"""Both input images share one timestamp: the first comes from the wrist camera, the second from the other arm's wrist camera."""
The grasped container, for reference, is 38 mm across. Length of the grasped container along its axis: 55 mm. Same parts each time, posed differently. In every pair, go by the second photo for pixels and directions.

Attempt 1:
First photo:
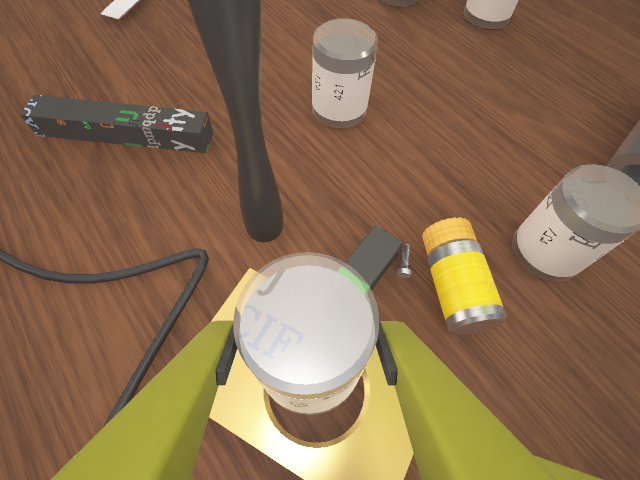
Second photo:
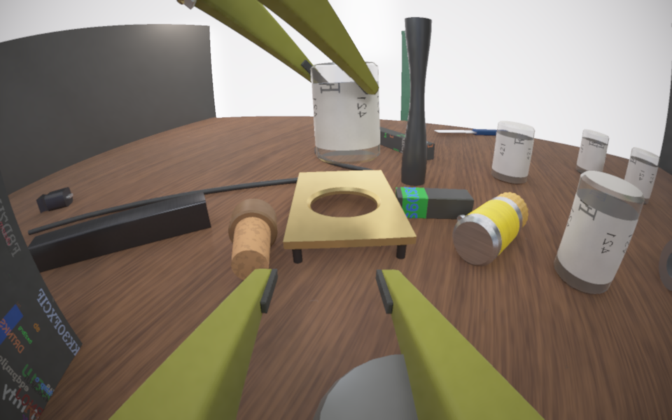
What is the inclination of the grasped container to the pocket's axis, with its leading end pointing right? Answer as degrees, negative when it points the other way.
2
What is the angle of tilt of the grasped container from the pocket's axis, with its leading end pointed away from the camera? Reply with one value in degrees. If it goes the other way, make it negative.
-1
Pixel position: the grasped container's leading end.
(348, 156)
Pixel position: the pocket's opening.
(343, 200)
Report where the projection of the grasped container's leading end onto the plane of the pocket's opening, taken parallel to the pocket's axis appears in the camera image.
(348, 196)

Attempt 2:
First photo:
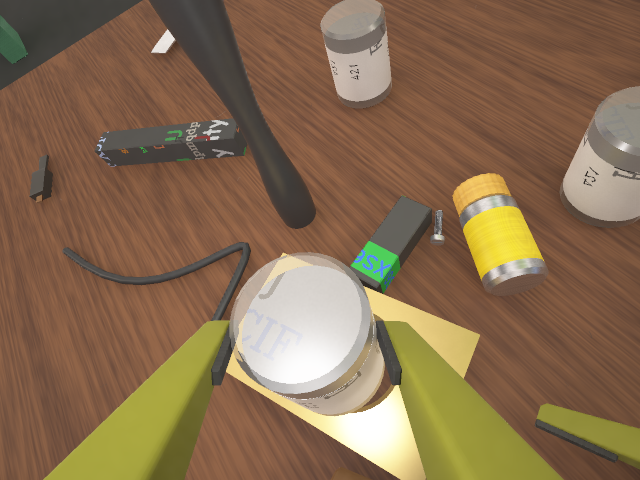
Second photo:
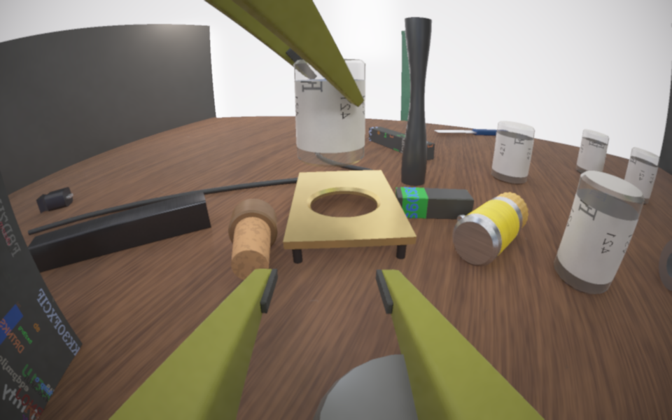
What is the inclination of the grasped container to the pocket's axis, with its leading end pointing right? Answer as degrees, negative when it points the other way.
-1
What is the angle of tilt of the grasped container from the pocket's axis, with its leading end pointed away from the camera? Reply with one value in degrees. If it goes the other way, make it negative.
1
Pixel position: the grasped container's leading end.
(330, 157)
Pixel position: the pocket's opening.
(343, 200)
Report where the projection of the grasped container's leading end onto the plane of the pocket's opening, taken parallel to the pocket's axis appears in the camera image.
(332, 202)

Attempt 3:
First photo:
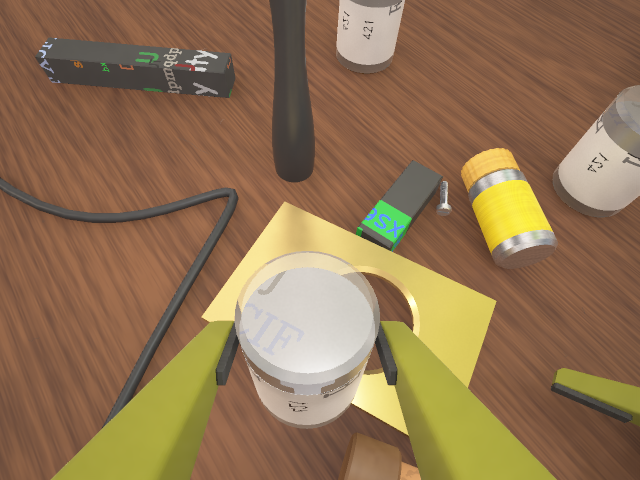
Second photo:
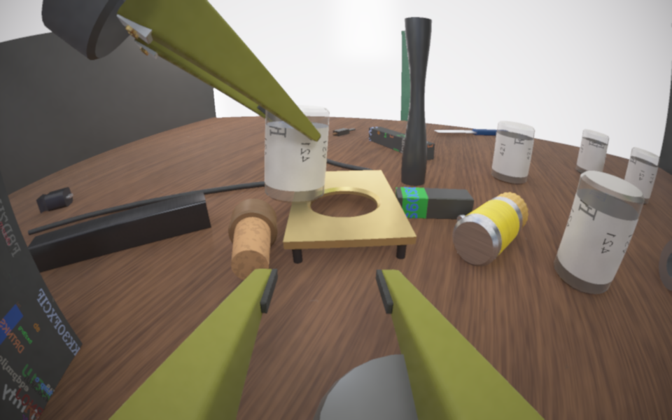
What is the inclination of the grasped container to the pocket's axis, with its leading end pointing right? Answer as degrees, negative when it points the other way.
-6
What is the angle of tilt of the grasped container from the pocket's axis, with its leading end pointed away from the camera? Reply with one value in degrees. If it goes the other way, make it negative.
-3
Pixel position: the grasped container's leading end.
(294, 193)
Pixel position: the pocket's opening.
(343, 200)
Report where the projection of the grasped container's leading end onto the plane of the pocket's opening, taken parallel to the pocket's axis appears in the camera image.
(294, 196)

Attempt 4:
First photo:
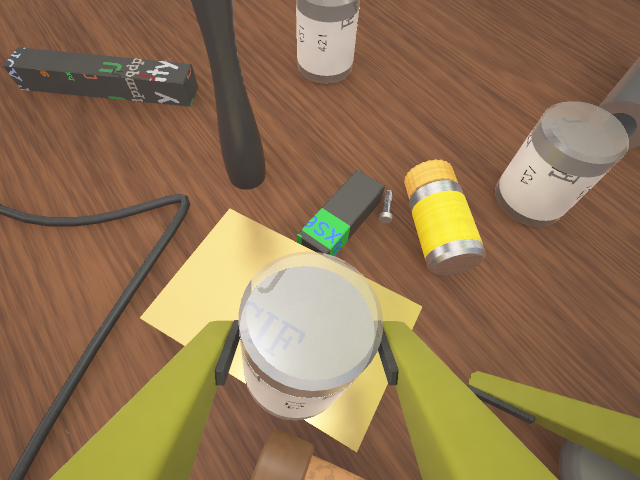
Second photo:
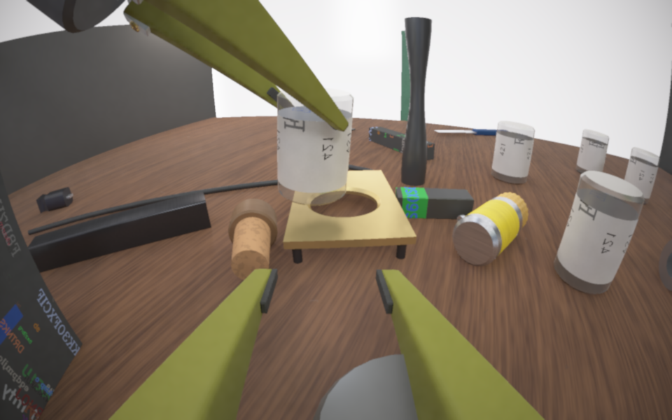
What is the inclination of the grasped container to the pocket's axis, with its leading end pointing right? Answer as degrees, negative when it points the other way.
-5
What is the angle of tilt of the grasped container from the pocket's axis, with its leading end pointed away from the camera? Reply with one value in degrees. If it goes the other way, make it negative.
4
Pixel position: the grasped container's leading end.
(312, 190)
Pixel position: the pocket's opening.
(343, 200)
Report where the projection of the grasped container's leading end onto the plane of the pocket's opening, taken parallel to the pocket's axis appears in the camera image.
(313, 210)

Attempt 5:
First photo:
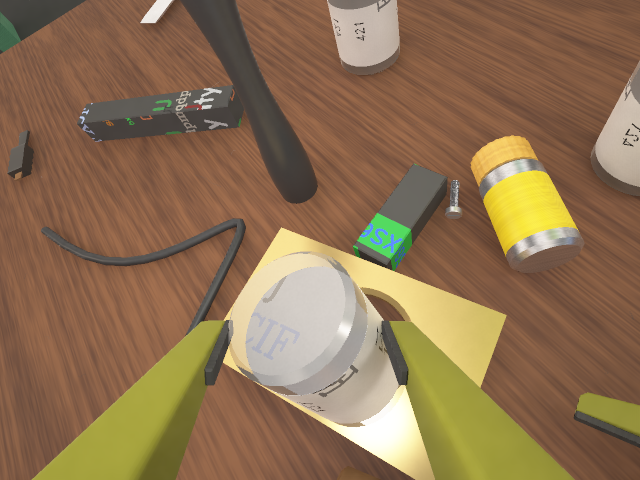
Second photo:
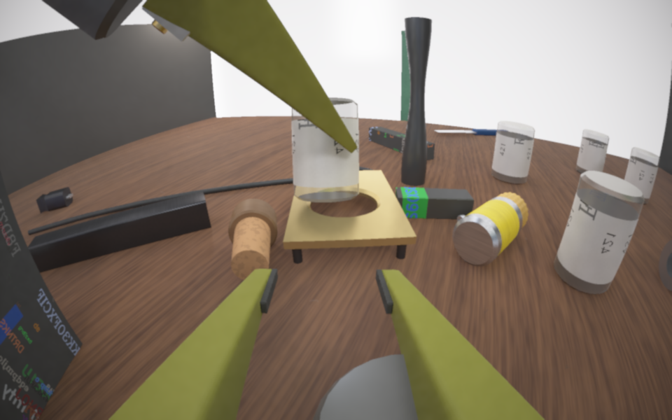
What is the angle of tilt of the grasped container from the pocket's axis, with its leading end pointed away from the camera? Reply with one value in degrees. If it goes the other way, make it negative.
-13
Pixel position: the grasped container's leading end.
(326, 196)
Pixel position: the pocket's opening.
(343, 200)
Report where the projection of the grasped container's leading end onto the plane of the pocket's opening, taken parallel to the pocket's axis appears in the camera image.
(326, 205)
